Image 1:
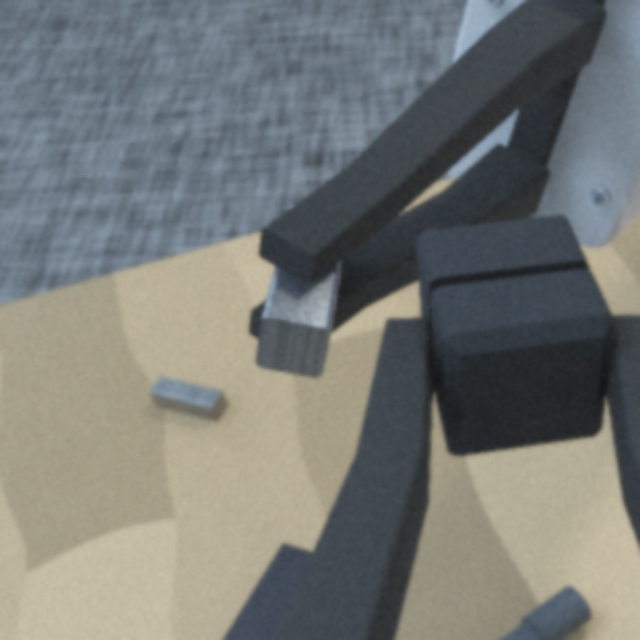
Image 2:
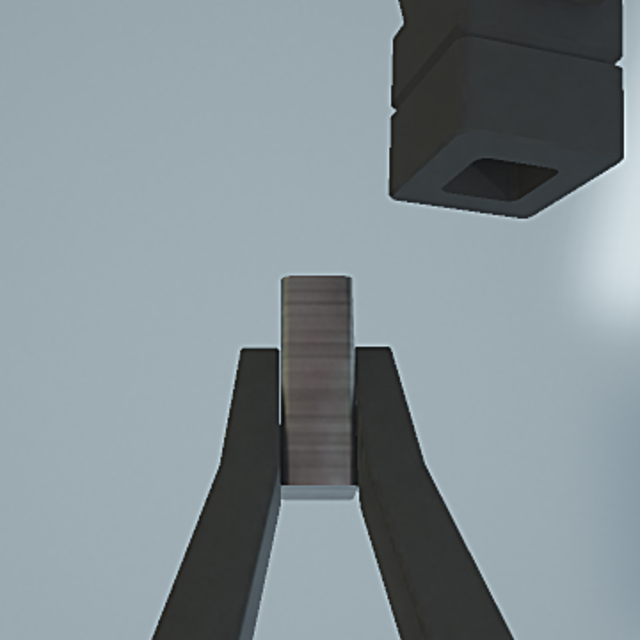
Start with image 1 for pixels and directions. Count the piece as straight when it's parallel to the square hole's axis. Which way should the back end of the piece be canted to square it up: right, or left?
It should be canted left.
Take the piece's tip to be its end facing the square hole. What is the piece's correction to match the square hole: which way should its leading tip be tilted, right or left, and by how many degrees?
Right, 10 degrees
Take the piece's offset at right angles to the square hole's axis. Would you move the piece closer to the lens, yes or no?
Yes
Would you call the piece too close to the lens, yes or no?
No
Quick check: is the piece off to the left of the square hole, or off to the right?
It's off to the left.
